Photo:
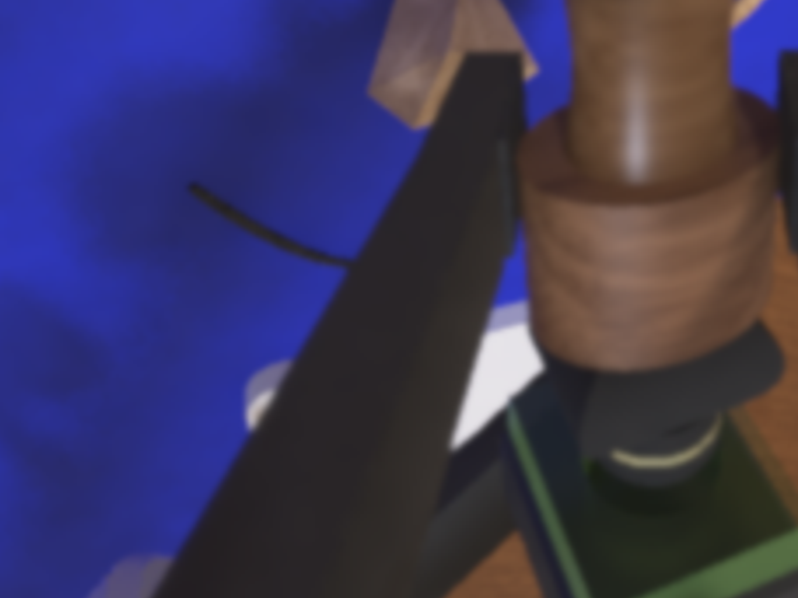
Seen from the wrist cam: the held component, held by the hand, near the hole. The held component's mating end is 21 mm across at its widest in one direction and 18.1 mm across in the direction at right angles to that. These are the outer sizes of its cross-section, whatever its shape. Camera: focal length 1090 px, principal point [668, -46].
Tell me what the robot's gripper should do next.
It's lined up and straight, so guide it straight in.
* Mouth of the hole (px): [652, 454]
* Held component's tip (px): [653, 431]
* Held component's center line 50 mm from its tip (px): [651, 129]
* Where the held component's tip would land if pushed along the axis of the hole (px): [653, 455]
